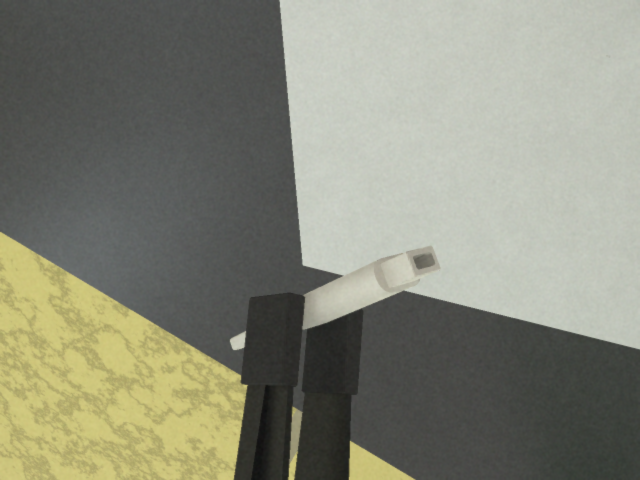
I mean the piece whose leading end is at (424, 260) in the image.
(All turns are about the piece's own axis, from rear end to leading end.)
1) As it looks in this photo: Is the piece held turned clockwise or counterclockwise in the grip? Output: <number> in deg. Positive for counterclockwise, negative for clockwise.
21
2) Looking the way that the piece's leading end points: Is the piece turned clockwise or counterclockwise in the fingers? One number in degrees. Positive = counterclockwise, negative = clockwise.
-21
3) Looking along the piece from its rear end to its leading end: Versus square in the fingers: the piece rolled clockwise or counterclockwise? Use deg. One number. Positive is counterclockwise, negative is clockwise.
-21
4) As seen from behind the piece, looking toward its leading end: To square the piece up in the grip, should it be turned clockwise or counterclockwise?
Counterclockwise
